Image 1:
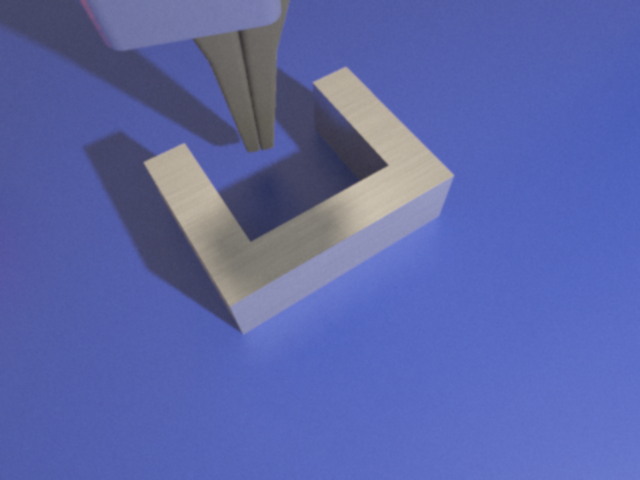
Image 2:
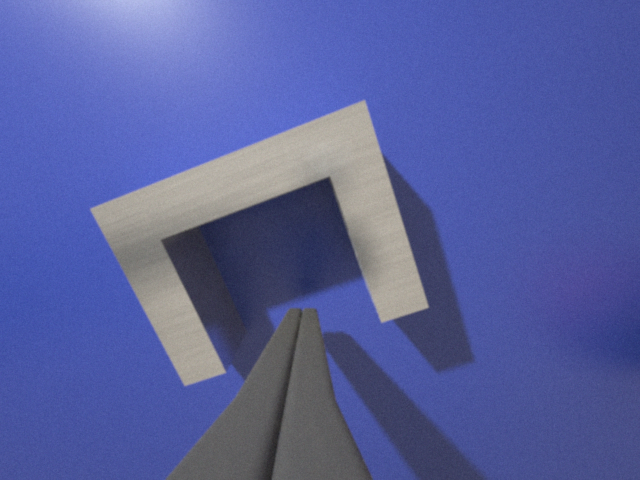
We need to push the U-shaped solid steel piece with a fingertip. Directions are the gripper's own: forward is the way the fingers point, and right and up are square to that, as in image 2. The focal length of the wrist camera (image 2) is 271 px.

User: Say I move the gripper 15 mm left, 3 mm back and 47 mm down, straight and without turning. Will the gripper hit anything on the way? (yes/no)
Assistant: no

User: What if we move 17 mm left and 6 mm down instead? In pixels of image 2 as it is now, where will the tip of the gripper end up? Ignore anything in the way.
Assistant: (267, 325)

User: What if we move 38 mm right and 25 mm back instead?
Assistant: (397, 346)

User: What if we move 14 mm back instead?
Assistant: (300, 331)

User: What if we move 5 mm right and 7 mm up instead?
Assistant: (313, 301)
